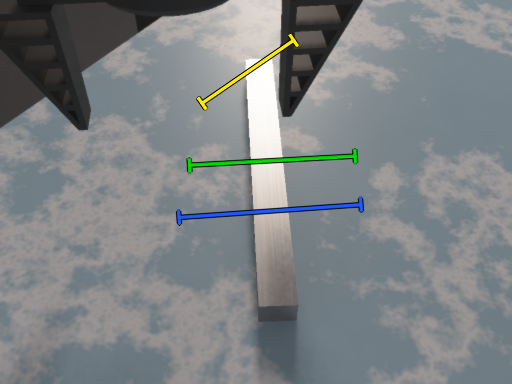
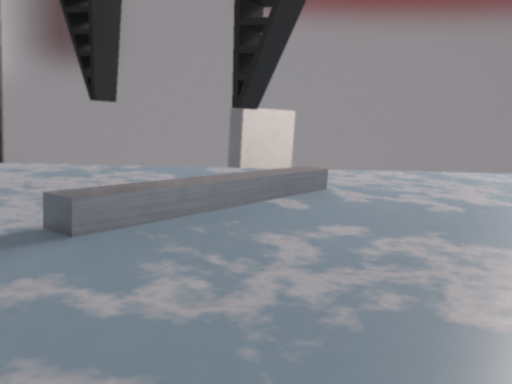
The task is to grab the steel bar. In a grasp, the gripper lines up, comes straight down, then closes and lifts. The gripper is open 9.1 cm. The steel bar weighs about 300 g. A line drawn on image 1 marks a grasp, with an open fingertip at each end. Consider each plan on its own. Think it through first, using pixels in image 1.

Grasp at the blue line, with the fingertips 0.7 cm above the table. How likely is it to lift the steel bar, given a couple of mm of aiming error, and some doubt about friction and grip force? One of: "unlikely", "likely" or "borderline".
Open fingertips: (179, 217) and (360, 204)
Way in: clear.
The fingers overlap it by 0.6 cm from their tips.
Width at the pads: 1.7 cm
Once gripped, the pads press on it head-on.
Weight: about 300 g
Center of mass: (266, 165), 3.3 cm horizontally from the middle of where it's gripped
The pads can hold that.
Answer: likely

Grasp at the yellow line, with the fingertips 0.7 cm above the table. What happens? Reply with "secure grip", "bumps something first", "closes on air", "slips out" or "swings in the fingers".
Open fingertips: (202, 103) and (293, 40)
Way in: clear.
The fingers overlap it by 0.6 cm from their tips.
They meet a corner or a slope.
That's too steep for friction to hold.
Answer: slips out
